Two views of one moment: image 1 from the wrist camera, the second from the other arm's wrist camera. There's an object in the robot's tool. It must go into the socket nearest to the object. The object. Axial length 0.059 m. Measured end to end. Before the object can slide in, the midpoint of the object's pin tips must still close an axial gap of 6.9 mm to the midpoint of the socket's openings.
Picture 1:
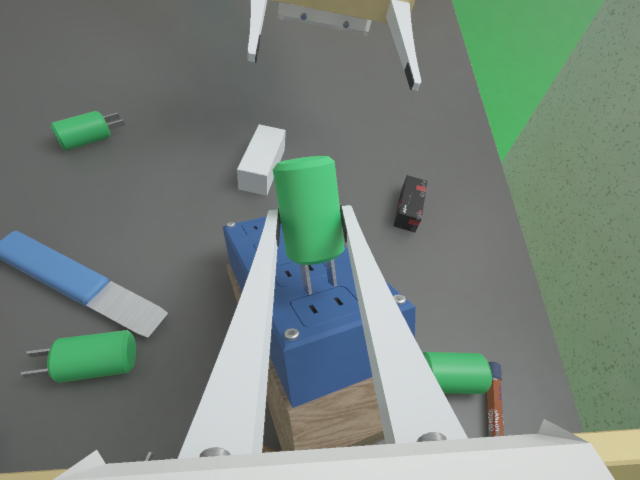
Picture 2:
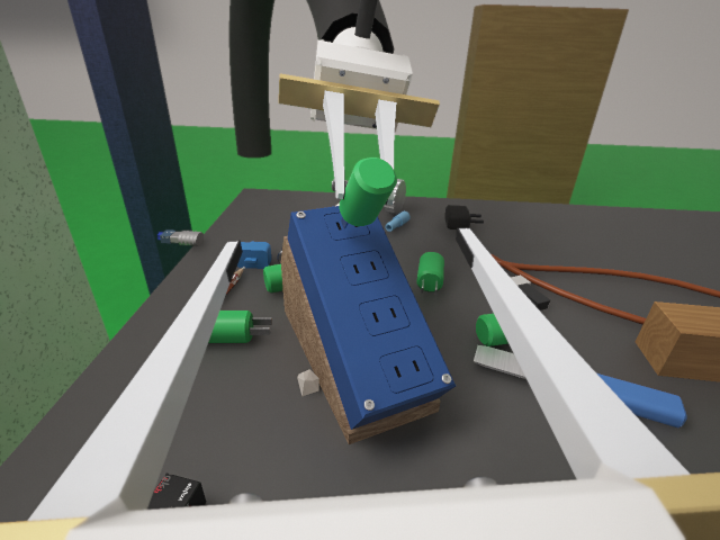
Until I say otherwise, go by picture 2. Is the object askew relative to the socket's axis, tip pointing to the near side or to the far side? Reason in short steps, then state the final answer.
If it were straight, the object would be seen about 40° from end-on
It's seen about 33° from end-on
Its back end leans 40 - 33 = 7° to the near side, so its tip points to the far side
So: far side

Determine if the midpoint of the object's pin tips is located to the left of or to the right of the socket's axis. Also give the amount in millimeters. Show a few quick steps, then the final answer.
Tip at (351, 223), socket at (346, 224)
Gap along the axis ≈ 6.9 mm
Pushed straight in, it lands at (349, 228)
Its miss has a component of 3.8 px right
Scale that way ≈ 1.4 px/mm
Offset = 3.8 / 1.4 = 2.7 mm
So: right, 2.7 mm

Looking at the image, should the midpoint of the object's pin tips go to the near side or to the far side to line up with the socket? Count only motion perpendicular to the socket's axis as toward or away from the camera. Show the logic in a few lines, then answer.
Picture 2: tip at (351, 223), socket at (346, 224)
Picture 1: tip at (320, 288), socket at (326, 305)
Let g be the gap along the axis, d the offset away from picture 2's camera, and s the offset to the right in picture 2
s ≈ 2.7 mm
In picture 2 it looks 2.1 mm out along the axis: 0.64 g + 0.77 d - 0.01 s = 2.1
In picture 1 it looks 7.6 mm out along the axis: 0.82 g - 0.55 d + 0.14 s = 7.6
Solving: g = 6.8 mm, d = -2.9 mm
So: far side

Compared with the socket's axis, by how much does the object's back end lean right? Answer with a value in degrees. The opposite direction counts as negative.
4

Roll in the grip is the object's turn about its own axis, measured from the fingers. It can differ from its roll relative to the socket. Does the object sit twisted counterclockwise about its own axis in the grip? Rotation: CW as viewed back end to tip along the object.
yes
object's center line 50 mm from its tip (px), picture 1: (305, 181)
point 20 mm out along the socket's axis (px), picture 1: (322, 267)
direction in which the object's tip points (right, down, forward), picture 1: [0.13, 0.95, 0.29]
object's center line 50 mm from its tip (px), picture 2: (372, 182)
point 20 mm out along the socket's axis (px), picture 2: (352, 206)
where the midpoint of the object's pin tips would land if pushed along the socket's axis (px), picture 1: (321, 301)
